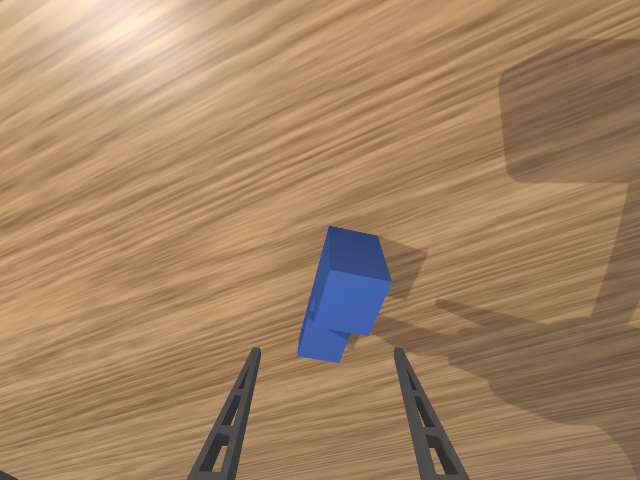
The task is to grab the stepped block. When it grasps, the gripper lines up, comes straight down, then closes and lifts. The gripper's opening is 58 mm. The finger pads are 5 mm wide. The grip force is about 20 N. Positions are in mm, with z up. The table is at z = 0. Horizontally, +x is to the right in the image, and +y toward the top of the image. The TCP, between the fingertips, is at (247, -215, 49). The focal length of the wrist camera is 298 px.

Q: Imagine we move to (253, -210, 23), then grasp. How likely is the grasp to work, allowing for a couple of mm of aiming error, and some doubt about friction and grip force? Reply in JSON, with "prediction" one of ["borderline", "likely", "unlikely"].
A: {"prediction": "borderline"}
